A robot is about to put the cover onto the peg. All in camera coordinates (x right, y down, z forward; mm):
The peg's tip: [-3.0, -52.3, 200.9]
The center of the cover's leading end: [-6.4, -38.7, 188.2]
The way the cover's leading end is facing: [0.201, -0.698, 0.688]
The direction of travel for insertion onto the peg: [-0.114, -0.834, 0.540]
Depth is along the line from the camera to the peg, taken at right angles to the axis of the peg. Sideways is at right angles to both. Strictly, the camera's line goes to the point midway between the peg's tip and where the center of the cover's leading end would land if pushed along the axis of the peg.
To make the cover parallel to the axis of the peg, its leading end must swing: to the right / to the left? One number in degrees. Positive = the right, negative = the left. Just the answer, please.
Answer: -17

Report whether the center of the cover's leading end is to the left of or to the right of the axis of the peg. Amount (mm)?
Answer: 5 mm left

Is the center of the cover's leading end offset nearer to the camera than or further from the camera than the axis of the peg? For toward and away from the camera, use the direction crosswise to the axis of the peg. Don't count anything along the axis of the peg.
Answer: nearer

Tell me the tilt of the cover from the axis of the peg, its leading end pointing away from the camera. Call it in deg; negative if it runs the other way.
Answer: 14
